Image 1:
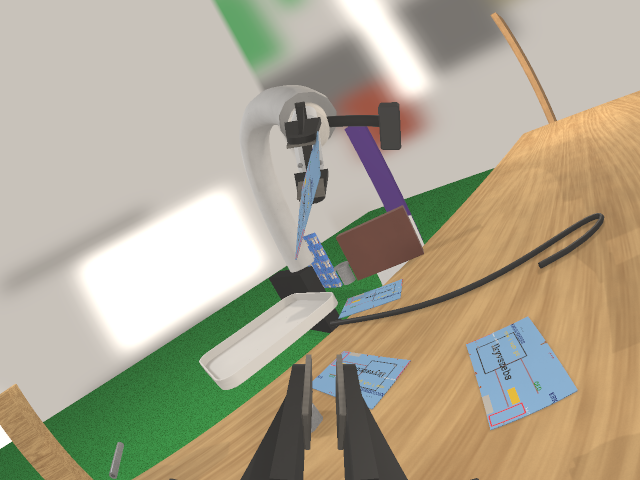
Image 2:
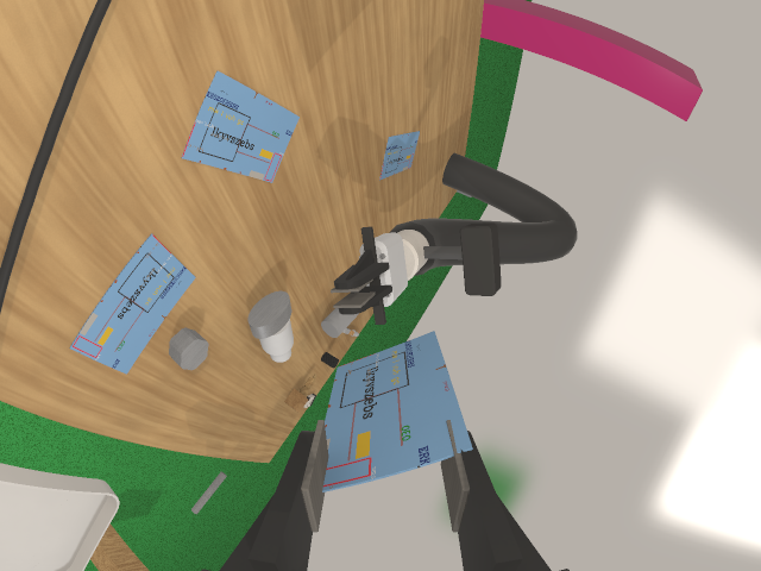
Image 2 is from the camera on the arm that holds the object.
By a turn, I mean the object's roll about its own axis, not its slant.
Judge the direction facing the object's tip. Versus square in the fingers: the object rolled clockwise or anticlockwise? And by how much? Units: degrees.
clockwise, 23°
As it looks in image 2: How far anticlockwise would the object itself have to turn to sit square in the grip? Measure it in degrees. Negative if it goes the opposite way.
-23
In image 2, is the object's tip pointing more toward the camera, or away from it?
away
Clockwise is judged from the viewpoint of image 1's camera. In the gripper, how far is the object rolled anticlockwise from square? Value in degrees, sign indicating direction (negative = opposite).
-23
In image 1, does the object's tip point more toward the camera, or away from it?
toward
